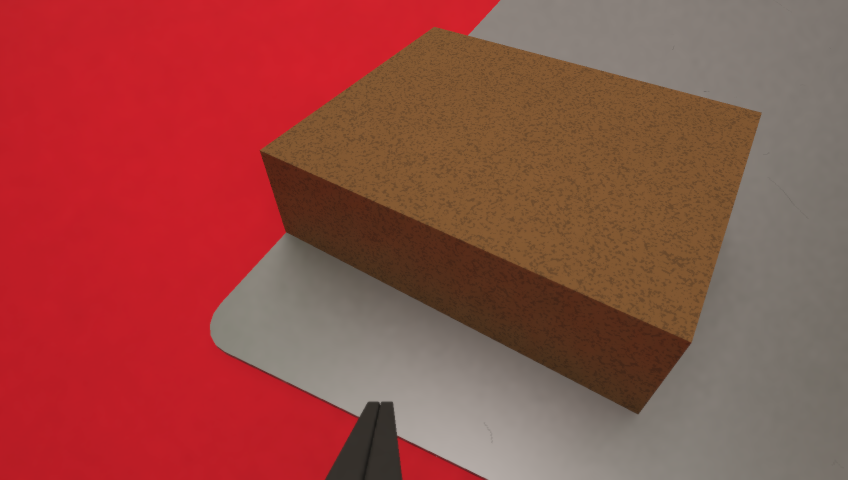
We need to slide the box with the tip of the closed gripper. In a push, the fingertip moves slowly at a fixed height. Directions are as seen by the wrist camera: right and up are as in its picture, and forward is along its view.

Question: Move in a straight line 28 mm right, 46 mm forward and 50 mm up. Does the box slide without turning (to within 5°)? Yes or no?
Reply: Yes

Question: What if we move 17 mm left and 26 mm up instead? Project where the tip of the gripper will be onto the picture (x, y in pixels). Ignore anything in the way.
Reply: (300, 314)
